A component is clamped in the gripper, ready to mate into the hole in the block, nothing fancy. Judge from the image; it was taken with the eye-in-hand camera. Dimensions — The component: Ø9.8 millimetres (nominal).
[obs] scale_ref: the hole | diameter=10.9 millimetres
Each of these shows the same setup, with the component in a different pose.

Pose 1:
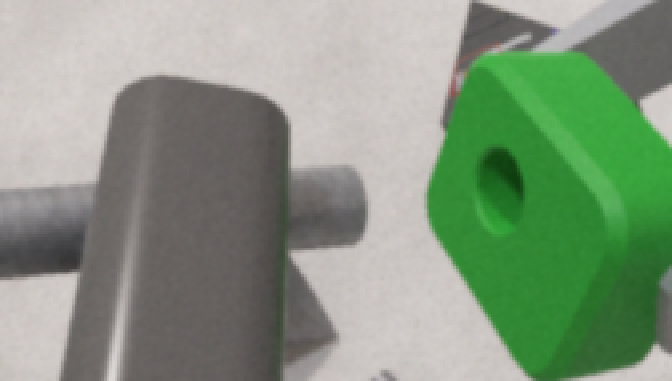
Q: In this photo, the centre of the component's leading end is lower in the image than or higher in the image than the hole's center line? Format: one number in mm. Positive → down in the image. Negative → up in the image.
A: 0.2

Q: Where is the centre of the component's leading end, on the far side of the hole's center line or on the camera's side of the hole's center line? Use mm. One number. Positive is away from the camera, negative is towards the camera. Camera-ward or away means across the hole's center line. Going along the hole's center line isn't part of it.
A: -0.2

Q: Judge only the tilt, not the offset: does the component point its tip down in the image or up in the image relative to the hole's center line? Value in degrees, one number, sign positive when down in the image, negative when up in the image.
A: 0

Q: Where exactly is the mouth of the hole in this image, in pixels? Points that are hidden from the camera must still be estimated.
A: x=497, y=190

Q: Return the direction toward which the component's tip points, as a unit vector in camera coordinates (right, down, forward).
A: [0.95, -0.08, 0.30]

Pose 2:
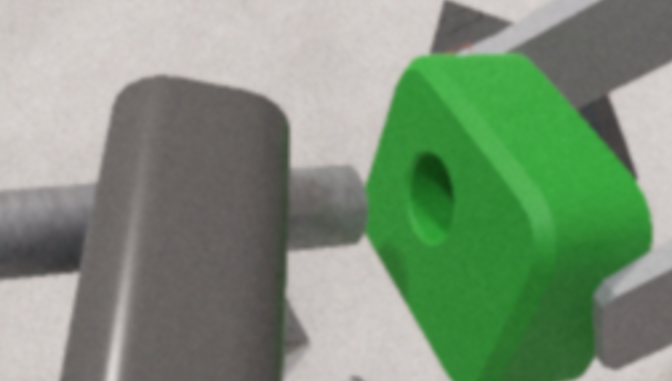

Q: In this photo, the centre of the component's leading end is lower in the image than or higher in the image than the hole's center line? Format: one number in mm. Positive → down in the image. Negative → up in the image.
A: 0.0

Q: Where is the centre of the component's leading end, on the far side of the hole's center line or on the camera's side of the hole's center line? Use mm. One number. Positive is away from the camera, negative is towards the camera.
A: 0.0

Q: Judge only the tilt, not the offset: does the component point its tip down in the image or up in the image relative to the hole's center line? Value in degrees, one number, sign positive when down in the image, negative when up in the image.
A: 0

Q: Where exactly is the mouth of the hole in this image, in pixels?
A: x=428, y=198

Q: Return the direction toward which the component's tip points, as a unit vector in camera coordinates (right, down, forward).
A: [0.95, -0.08, 0.30]

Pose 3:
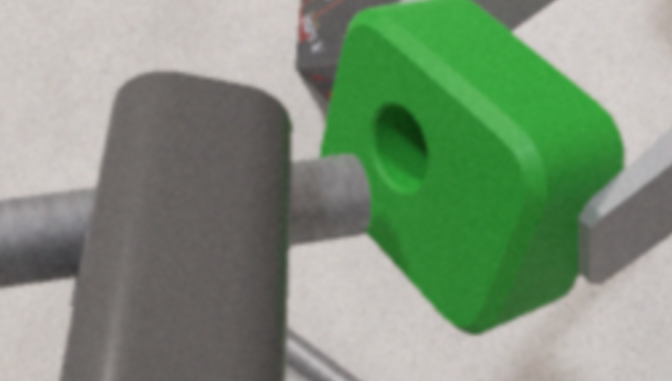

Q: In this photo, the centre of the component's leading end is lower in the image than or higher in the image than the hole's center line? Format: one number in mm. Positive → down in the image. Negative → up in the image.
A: 4.0

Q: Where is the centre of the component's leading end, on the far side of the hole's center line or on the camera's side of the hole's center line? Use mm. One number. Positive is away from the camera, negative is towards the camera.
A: -3.7

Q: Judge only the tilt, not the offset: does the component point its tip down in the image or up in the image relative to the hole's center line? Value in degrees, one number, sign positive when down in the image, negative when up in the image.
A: 8

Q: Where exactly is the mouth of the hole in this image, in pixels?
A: x=397, y=148

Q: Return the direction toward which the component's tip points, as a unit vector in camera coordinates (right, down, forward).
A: [0.97, -0.13, 0.21]

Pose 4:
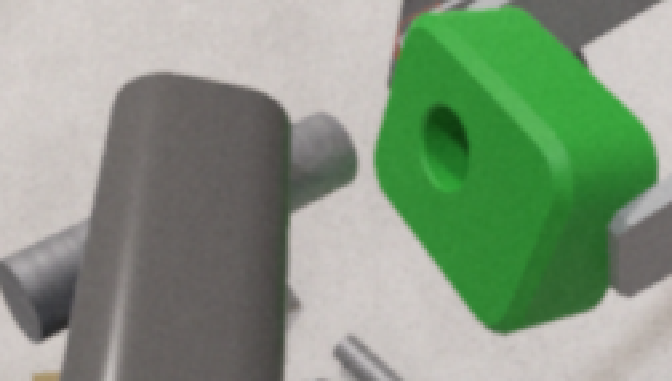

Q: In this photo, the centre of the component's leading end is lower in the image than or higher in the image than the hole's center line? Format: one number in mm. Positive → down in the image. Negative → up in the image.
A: -2.0

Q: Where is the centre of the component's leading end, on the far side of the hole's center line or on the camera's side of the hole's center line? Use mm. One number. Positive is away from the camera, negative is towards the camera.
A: -1.4

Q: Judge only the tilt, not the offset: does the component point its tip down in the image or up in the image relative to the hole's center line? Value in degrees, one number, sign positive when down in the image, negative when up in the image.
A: -15

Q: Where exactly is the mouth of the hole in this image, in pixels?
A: x=443, y=147

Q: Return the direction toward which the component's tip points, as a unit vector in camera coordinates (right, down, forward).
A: [0.81, -0.39, 0.44]

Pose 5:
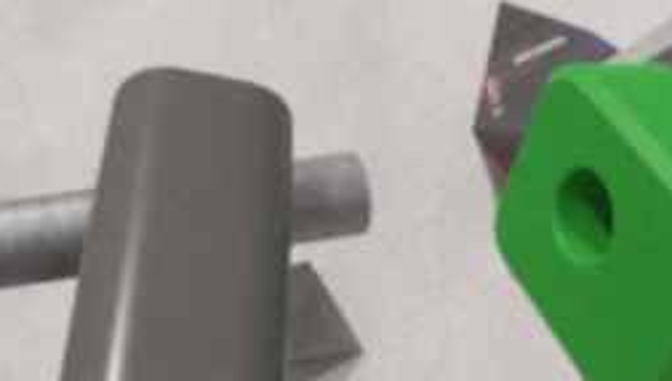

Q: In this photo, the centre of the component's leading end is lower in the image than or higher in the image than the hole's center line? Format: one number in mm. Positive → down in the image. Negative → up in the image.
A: -5.1

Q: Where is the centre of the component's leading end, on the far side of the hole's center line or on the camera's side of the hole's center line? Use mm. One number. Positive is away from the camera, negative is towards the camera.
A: 11.5

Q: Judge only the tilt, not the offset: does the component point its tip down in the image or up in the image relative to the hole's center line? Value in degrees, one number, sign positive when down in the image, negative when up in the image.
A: -3

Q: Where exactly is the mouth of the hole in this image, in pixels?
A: x=581, y=215

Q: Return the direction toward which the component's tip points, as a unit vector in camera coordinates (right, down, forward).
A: [0.98, -0.14, 0.14]
